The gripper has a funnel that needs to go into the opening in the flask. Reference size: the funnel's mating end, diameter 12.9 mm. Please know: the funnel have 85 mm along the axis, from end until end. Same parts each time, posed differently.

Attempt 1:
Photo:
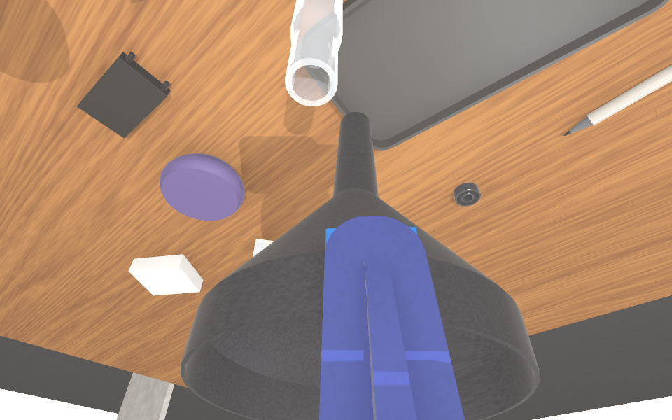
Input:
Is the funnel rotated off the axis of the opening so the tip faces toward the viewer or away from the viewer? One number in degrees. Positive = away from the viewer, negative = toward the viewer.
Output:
0
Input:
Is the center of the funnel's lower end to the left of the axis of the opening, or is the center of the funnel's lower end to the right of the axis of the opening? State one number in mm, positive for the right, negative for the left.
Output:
16.2
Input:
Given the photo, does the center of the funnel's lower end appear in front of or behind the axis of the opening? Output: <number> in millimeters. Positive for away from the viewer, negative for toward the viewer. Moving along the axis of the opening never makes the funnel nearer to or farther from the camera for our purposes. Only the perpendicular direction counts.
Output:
1.0
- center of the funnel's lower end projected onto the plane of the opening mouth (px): (353, 87)
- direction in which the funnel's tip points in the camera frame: [0.03, -0.74, 0.67]

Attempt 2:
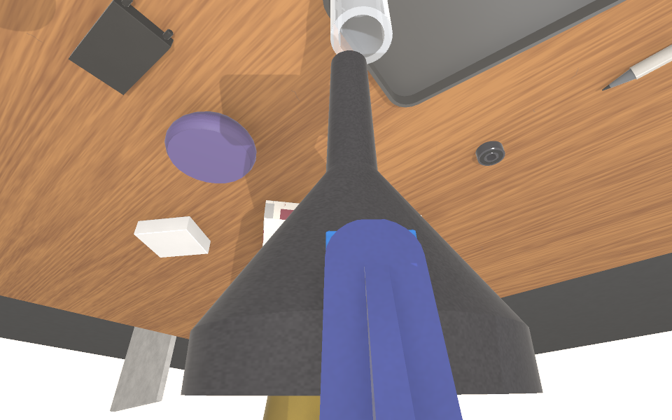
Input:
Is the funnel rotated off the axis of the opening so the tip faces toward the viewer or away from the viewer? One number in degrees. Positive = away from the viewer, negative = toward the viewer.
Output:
-9
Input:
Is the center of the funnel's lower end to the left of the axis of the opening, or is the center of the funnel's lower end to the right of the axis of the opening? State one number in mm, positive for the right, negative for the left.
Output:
-4.3
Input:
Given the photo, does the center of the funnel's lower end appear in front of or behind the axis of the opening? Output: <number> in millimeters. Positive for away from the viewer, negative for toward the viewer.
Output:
-2.9
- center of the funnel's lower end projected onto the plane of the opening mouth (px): (347, 30)
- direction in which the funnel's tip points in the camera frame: [-0.01, -0.90, 0.43]

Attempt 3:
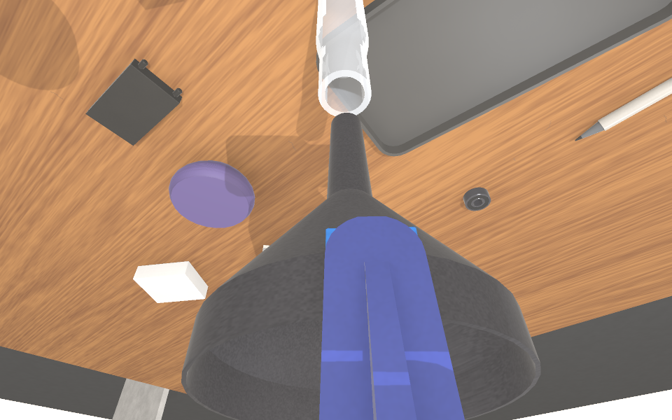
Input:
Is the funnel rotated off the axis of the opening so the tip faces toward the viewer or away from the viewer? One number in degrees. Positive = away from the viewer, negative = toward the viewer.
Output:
0
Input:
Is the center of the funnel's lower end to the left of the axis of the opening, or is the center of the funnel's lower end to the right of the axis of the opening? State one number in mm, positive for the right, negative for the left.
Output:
0.0
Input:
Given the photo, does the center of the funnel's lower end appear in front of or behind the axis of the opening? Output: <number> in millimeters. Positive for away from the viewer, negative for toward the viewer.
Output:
0.0
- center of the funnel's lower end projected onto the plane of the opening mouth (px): (344, 95)
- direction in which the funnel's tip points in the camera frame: [-0.01, -0.74, 0.67]

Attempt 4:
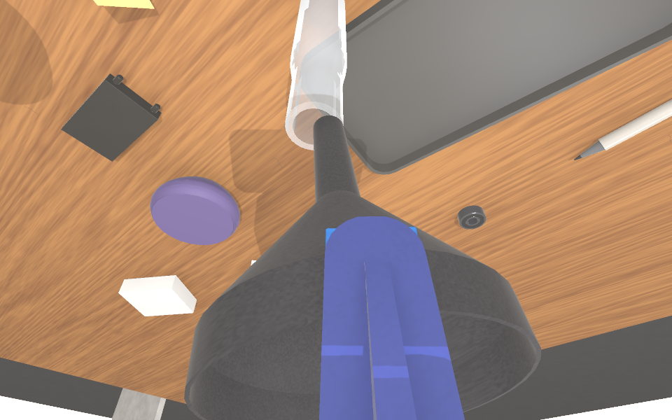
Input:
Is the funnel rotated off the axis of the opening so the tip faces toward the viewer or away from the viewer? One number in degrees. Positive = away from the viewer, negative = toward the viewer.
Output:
1
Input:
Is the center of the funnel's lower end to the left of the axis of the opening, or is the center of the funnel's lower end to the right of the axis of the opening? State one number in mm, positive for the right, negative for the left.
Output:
4.8
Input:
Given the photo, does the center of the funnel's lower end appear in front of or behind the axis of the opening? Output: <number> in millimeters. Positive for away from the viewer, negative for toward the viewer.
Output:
-0.4
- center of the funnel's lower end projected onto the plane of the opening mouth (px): (328, 127)
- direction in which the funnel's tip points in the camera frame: [-0.09, -0.73, 0.68]

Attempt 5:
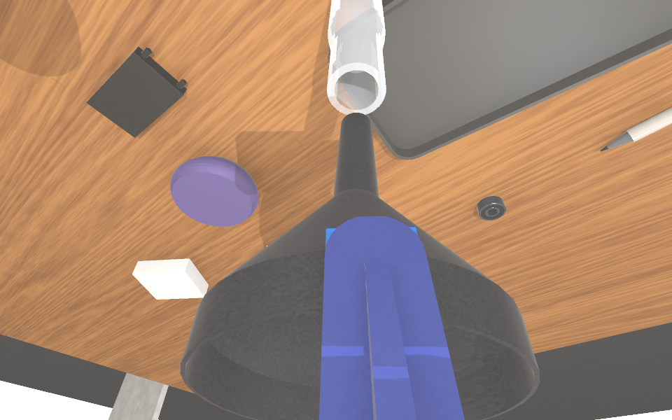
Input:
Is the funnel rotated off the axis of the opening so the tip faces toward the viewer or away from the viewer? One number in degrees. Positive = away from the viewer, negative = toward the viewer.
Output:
0
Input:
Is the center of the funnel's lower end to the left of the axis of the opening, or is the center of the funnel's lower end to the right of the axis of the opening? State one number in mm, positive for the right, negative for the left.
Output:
-0.1
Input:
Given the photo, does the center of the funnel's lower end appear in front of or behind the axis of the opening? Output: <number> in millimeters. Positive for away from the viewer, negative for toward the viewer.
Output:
8.5
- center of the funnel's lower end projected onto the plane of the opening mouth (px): (356, 112)
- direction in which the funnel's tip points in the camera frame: [0.04, -0.74, 0.67]

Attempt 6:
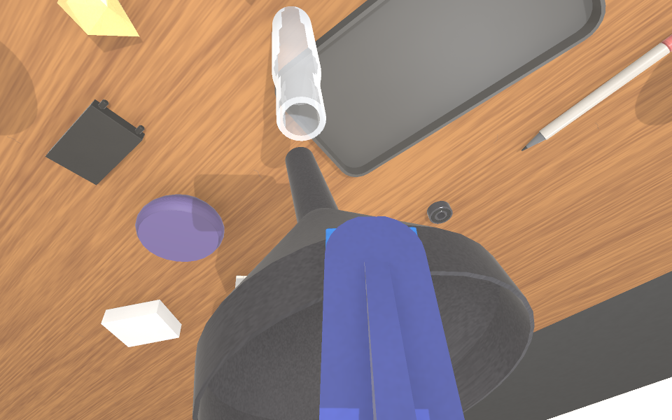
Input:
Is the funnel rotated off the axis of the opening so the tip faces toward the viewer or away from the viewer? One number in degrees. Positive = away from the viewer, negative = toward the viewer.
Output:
5
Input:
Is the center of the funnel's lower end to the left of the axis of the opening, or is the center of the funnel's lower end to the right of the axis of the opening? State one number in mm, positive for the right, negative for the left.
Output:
-2.1
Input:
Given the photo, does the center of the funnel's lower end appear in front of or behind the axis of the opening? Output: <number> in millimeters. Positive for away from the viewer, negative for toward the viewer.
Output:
1.8
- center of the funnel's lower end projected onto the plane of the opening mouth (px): (296, 124)
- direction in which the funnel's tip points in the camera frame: [-0.24, -0.61, 0.76]

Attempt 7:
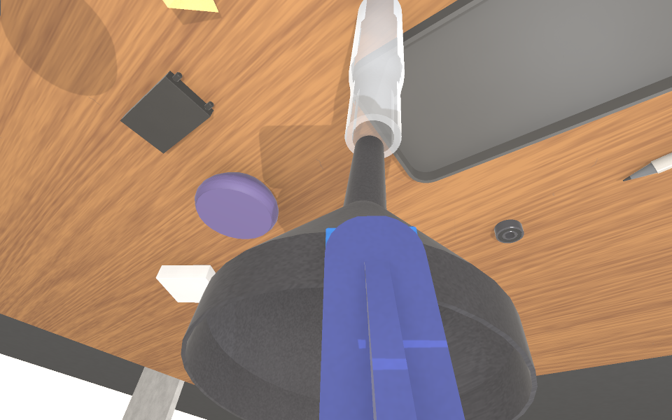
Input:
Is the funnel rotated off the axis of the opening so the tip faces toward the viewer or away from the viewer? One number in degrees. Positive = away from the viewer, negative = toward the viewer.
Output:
7
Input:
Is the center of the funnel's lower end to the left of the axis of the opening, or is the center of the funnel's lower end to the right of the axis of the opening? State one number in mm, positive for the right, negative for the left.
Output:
-1.1
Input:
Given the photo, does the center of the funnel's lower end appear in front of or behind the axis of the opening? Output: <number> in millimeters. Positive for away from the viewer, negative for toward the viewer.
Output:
3.3
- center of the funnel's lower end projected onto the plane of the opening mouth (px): (369, 145)
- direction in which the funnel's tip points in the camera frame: [0.11, -0.66, 0.75]

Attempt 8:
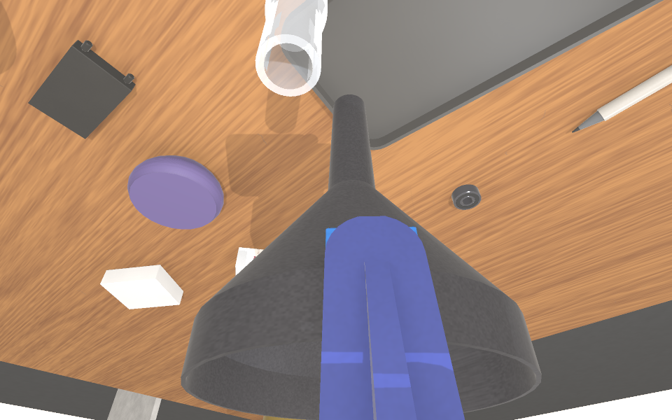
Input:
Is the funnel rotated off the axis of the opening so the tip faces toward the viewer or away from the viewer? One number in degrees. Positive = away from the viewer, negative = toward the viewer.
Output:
-5
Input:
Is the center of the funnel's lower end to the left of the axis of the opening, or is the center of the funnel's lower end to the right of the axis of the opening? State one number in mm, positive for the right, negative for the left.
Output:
19.5
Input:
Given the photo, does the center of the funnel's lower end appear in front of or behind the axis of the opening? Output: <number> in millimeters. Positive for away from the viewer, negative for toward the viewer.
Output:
11.6
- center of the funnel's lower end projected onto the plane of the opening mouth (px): (348, 103)
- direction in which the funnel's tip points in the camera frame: [0.00, -0.80, 0.60]
